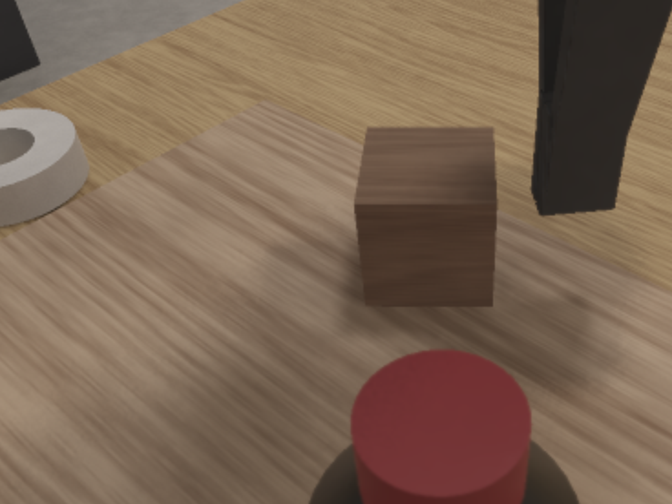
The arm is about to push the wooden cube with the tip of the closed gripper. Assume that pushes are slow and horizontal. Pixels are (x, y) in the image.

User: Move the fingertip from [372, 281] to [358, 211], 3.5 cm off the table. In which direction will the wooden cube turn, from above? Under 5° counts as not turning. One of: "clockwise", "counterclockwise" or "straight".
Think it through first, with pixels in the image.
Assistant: In the image, it goes mostly up.
The center of mass is at [429, 216]. Projected to the push's height, it's at [428, 193].
The push's line passes left of the center of mass.
Pushing up, left of the center of mass, turns it clockwise.
Answer: clockwise
